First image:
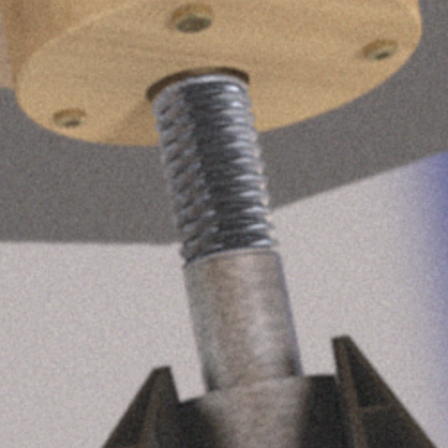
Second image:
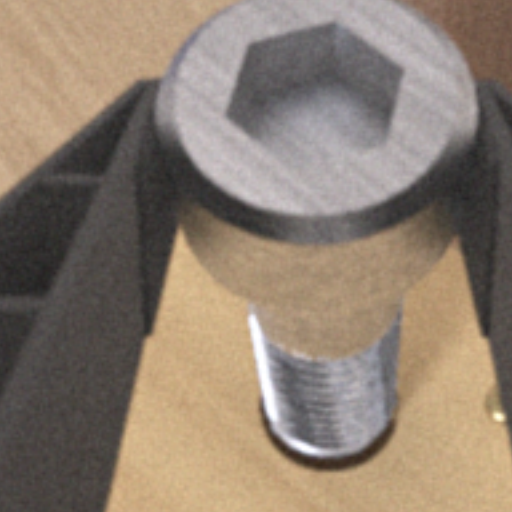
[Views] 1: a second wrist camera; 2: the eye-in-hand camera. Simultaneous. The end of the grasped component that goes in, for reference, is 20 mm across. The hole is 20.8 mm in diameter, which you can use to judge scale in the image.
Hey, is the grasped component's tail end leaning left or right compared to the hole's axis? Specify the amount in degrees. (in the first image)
1° right

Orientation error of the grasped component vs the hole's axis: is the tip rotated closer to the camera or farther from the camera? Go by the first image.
farther

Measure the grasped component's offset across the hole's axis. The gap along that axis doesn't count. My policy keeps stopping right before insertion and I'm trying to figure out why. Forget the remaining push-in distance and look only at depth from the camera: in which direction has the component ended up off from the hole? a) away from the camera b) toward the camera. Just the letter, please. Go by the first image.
a

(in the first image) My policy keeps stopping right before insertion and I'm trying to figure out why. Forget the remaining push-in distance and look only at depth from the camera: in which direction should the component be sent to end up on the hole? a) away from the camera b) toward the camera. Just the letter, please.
b
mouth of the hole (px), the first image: (197,88)
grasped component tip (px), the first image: (200,95)
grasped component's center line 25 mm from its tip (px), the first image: (222,217)
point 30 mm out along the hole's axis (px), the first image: (223,239)
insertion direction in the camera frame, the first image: [-0.17, -0.99, 0.00]
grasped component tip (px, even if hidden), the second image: (329,393)
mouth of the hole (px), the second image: (329,405)
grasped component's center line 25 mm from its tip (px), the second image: (326,321)
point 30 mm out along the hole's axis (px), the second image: (331,298)
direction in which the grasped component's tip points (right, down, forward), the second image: [0.02, 0.56, 0.83]
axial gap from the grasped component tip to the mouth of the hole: 1.0 mm
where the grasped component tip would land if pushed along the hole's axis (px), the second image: (329,397)
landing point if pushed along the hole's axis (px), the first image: (199,90)
